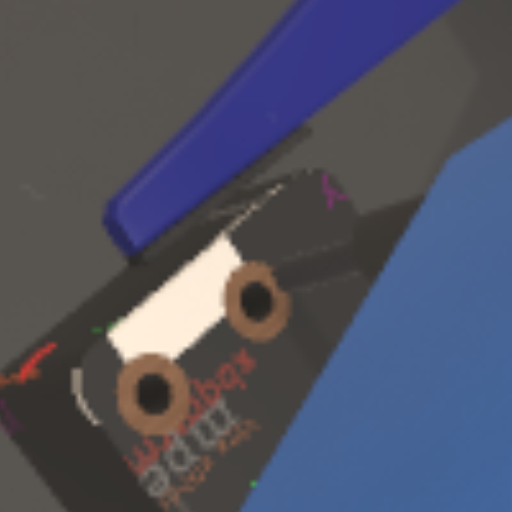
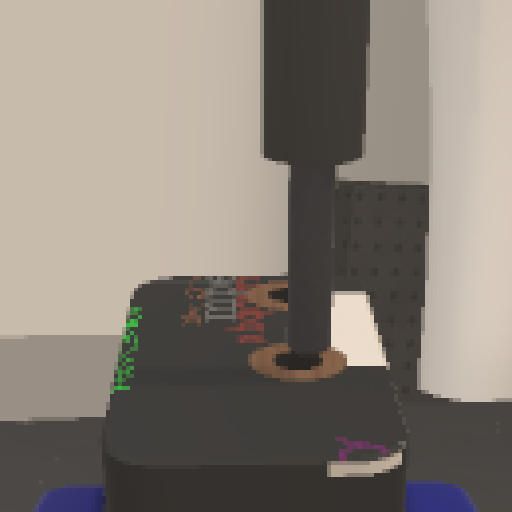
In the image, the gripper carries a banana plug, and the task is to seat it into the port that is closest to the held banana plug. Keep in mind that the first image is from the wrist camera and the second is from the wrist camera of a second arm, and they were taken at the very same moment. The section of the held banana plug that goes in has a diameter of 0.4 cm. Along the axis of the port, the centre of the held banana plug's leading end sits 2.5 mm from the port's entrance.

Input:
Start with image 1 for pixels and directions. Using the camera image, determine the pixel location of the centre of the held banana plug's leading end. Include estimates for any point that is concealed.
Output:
[283, 277]

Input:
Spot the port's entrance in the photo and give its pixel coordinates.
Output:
[256, 301]

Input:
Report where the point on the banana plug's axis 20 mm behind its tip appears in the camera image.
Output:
[394, 244]

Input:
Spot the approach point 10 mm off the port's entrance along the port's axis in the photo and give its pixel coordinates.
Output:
[307, 289]

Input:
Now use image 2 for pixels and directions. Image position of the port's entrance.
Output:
[298, 360]

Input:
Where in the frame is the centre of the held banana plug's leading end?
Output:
[308, 350]

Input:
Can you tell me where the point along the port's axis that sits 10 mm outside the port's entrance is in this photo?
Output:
[298, 258]

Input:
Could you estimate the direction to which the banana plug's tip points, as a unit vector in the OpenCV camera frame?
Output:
[0.00, 0.87, 0.49]

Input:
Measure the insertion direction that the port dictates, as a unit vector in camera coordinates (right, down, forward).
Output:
[0.01, 0.89, 0.46]

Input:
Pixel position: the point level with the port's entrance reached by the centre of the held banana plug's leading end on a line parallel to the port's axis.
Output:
[307, 375]

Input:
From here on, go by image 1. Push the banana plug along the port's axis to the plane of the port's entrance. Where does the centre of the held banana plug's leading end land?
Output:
[271, 280]

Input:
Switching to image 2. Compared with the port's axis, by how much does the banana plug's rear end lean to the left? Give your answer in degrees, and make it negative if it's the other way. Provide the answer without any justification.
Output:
-1

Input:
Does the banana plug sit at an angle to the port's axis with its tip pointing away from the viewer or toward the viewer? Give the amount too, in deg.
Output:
away, 2°

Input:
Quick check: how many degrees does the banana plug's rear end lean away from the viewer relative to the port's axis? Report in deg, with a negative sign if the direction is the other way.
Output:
-2

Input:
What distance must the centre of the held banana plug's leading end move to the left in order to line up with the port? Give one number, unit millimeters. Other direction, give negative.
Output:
0.9

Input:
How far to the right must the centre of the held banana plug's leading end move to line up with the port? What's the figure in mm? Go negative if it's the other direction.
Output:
-0.9

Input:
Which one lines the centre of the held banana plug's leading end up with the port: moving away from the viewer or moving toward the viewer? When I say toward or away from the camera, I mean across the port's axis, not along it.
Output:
away

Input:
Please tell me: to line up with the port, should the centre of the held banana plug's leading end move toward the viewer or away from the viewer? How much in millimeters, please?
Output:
away, 3.3 mm
